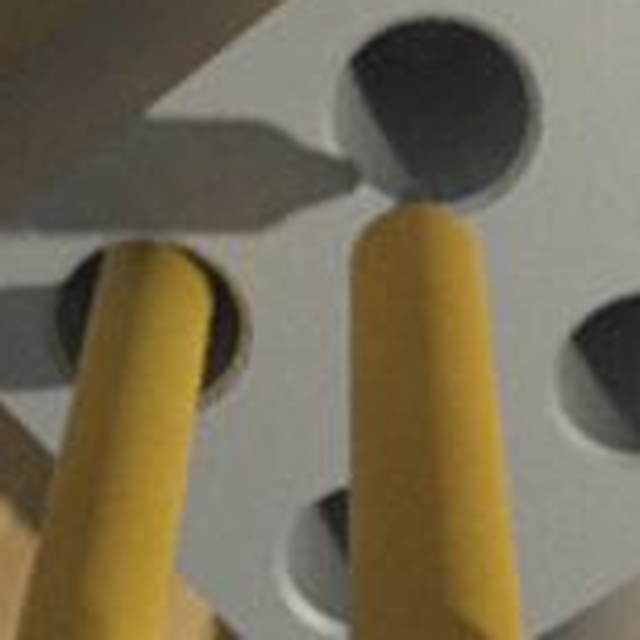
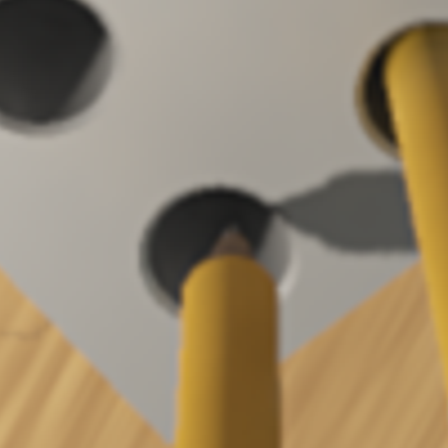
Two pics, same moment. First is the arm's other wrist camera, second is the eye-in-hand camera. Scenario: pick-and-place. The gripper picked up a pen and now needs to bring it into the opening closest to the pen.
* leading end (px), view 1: (411, 194)
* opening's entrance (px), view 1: (430, 118)
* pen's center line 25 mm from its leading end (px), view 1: (418, 329)
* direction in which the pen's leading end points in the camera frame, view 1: [0.00, -0.56, 0.83]
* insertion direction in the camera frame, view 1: [0.02, -0.60, 0.80]
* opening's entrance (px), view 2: (219, 256)
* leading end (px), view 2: (232, 229)
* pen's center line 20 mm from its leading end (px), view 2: (230, 330)
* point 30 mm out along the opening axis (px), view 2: (221, 401)
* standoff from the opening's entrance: 3.3 mm
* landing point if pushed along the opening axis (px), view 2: (232, 215)
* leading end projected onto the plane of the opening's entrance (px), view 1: (411, 176)

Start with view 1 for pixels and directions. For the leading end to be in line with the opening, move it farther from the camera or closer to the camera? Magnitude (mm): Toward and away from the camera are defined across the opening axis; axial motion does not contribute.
5.0 mm closer

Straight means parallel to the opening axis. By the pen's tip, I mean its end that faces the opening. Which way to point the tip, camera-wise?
Toward the camera.

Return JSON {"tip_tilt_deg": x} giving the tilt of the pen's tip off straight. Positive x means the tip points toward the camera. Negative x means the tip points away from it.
{"tip_tilt_deg": -3}

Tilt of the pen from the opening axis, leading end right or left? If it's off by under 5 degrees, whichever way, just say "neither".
neither

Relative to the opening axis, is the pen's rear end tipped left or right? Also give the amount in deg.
1 degree right

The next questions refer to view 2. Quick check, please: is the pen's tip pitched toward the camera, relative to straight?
Yes

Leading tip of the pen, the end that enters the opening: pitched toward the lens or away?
Toward the lens
